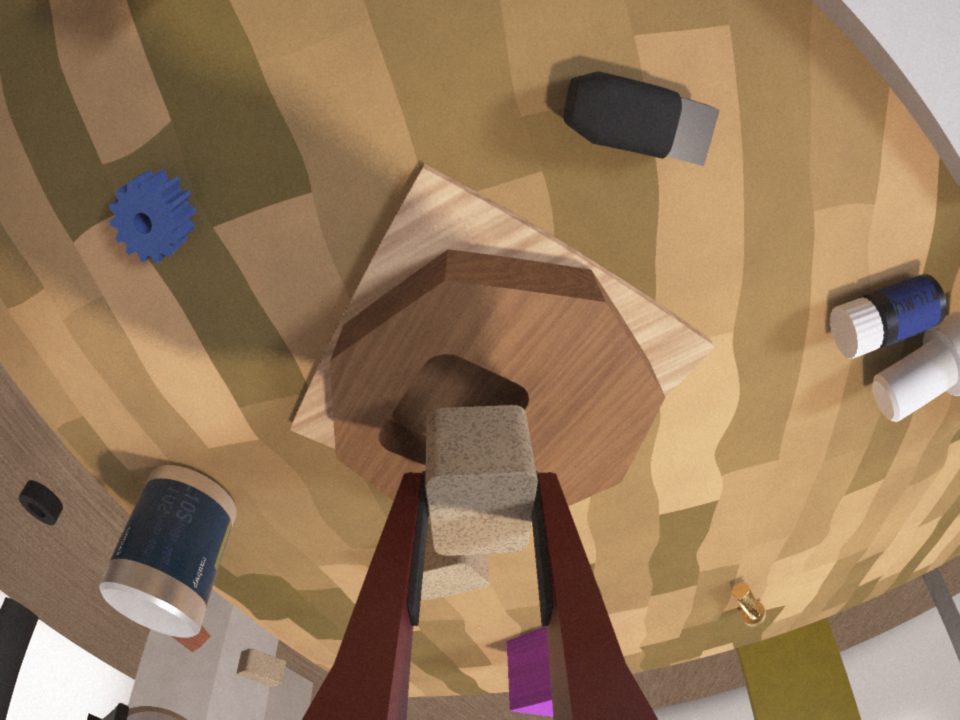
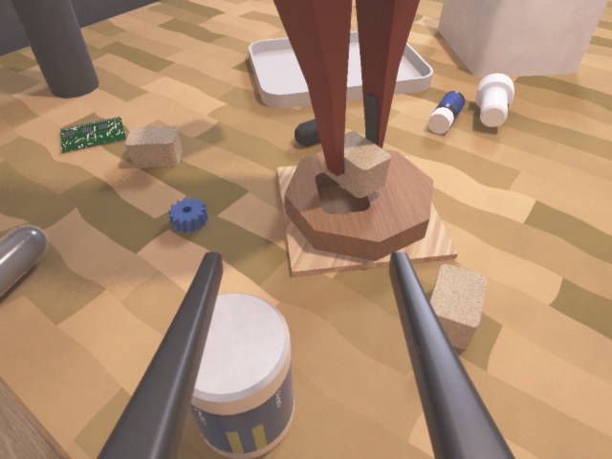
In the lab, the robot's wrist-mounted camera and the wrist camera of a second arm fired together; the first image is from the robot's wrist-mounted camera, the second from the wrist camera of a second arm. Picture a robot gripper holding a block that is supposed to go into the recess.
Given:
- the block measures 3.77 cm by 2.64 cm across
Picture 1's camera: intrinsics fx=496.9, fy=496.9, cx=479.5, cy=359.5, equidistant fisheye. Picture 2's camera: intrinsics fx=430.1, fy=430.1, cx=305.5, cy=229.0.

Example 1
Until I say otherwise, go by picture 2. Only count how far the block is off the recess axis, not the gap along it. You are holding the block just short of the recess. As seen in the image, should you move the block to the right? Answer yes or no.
No
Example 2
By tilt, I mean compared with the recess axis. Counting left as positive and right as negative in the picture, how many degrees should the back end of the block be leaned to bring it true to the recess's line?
2.7°
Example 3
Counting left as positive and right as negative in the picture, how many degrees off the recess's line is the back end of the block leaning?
-2.7°
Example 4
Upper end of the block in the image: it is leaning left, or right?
right
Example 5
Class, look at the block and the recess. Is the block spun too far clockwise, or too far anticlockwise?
anticlockwise
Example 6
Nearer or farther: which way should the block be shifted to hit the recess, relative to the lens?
Nearer
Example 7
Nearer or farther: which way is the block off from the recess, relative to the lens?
Farther
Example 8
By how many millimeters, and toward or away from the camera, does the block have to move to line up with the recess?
3.2 mm toward the camera.
